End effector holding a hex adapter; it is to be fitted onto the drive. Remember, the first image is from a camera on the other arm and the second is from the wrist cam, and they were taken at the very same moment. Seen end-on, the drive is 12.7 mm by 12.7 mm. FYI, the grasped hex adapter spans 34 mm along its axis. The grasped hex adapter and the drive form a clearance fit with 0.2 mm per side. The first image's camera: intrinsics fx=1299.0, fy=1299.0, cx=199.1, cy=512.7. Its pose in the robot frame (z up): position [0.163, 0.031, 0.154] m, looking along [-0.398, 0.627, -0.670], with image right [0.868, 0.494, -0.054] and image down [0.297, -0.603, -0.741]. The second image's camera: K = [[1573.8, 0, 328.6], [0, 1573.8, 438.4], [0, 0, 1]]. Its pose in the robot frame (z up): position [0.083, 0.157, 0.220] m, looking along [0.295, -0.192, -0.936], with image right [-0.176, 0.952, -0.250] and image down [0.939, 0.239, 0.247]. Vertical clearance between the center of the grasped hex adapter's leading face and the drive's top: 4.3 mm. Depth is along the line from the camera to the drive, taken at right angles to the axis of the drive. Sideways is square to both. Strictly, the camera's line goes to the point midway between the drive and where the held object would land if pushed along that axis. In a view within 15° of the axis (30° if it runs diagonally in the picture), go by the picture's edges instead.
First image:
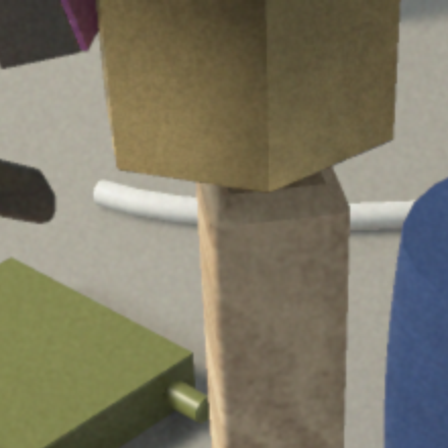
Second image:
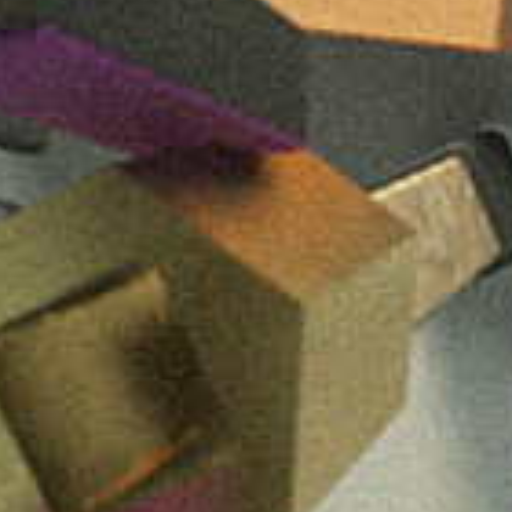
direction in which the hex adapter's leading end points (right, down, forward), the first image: [0.05, 0.75, 0.66]
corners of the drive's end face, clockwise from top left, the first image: [205, 146], [315, 134], [338, 187], [220, 200]
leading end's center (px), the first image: [244, 122]
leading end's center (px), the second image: [266, 302]
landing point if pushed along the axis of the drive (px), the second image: [281, 294]
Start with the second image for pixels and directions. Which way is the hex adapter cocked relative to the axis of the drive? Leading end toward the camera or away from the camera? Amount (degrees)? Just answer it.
0 deg
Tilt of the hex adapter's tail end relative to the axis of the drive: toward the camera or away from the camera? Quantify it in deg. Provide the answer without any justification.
0 deg
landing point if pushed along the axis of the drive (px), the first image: [245, 166]
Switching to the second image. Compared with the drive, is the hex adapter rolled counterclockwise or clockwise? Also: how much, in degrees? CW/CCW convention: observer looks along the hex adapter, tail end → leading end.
0 deg
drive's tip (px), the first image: [269, 166]
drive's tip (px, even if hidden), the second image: [288, 320]
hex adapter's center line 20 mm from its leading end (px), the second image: [183, 352]
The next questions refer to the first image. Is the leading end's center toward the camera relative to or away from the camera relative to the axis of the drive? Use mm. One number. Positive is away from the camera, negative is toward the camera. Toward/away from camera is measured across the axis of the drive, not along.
0.1
